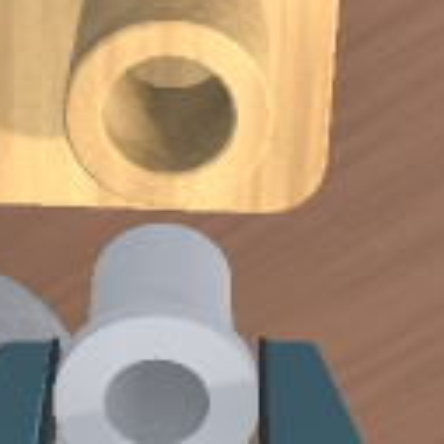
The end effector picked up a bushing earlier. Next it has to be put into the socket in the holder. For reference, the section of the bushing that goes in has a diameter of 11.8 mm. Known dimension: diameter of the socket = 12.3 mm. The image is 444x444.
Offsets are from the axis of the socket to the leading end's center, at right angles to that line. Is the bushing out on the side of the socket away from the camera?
Yes

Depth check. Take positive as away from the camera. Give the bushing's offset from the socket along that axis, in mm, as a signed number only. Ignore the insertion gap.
+7
